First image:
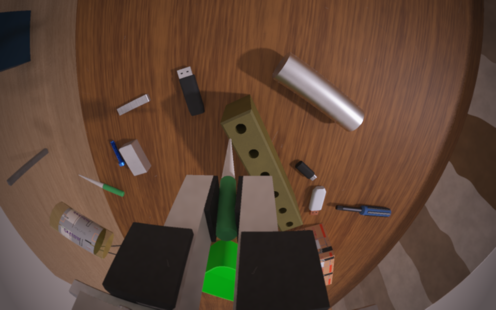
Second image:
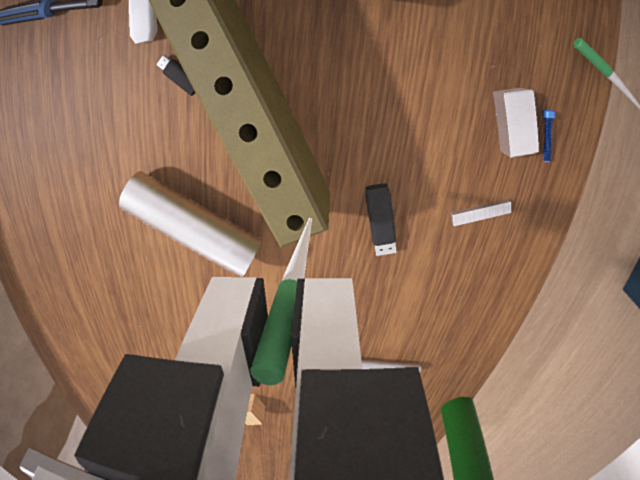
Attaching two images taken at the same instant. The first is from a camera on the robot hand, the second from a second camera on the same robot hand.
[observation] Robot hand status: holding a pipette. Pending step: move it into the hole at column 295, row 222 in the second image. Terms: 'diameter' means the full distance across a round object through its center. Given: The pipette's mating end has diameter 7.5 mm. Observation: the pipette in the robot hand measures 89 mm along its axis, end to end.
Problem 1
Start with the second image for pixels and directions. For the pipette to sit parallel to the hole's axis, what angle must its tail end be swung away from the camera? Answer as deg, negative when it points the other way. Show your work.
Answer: If it were straight, the pipette would be seen about 26° from end-on
It's seen about 26° from end-on
Its tail end leans 26 - 26 = 0°
Final answer: 0
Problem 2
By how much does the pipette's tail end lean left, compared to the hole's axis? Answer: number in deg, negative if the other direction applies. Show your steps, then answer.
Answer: Leading end at (310, 219)
50 mm back along its center line: (292, 283)
If it were straight, that would be at (299, 283)
The difference has a component of 6.7 px left
At about 3.01 px/mm, that's 6.7 / 3.01 = 2.2 mm
Its tail end leans asin(2.2 / 50) = 3° that way, so its leading end points right
Final answer: 3
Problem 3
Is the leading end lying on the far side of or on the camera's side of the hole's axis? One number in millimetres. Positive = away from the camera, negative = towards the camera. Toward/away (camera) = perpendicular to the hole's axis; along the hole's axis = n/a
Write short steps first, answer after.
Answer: The second image: leading end at (310, 219), hole at (295, 222)
The first image: leading end at (230, 139), hole at (240, 128)
Let g be the gap along the axis, d the offset away from the second image's camera, and s the offset to the right in the second image
s ≈ 6.7 mm
In the second image it looks -3.4 mm out along the axis: 0.45 g + 0.89 d - 0.04 s = -3.4
In the first image it looks 8.4 mm out along the axis: 0.38 g - 0.92 d - 0.13 s = 8.4
Solving: g = 7.1 mm, d = -7.1 mm
Final answer: -7.1
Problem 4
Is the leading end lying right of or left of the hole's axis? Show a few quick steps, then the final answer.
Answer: Leading end at (310, 219), hole at (295, 222)
Gap along the axis ≈ 7.2 mm
Pushed straight in, it lands at (311, 212)
Its miss has a component of 13.8 px right
Scale that way ≈ 2.06 px/mm
Offset = 13.8 / 2.06 = 6.7 mm
Final answer: Right
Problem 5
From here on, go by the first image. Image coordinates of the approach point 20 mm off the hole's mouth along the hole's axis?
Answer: (240, 139)
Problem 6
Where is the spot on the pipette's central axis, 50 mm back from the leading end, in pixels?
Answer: (228, 178)
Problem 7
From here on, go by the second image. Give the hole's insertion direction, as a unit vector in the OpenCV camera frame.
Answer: [0.07, -0.49, 0.87]
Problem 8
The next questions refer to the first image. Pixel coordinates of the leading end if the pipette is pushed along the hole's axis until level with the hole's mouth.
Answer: (230, 135)
